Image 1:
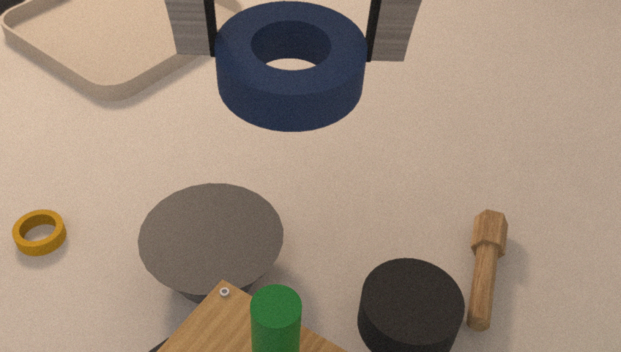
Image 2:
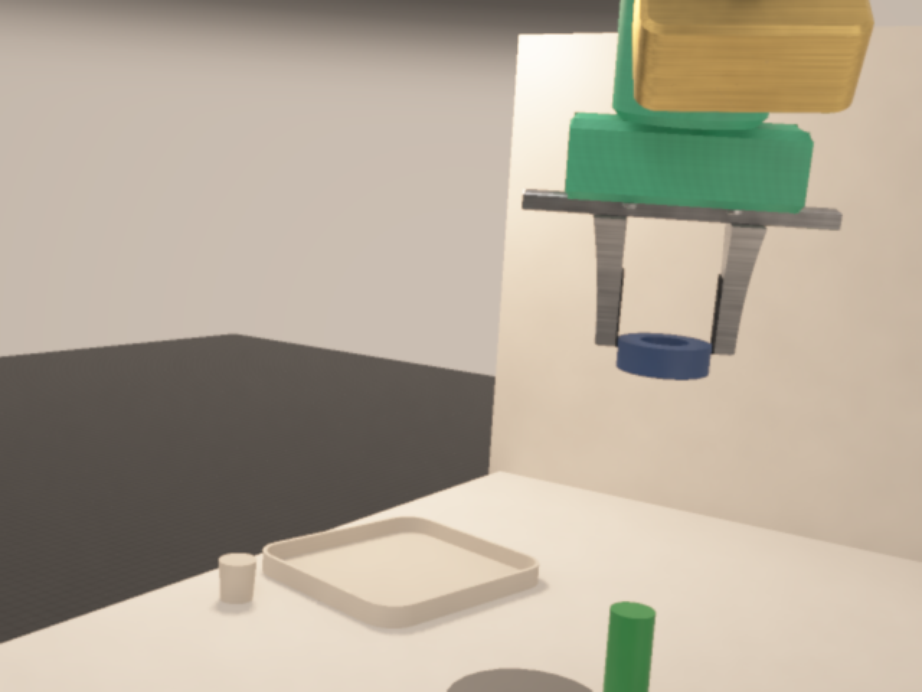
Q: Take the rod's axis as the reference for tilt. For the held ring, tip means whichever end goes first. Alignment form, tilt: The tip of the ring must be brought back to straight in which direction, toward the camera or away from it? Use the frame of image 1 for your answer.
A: The tip must be brought back 3° toward the camera.
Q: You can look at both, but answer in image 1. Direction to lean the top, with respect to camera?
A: Away from the camera.
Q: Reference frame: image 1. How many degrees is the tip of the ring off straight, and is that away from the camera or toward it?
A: 3°, away from the camera
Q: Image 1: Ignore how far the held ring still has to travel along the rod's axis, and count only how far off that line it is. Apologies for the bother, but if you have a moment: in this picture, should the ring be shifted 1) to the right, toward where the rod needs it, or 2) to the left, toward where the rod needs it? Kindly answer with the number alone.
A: 2
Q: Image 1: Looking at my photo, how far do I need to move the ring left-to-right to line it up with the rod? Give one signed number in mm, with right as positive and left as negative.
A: -3 mm
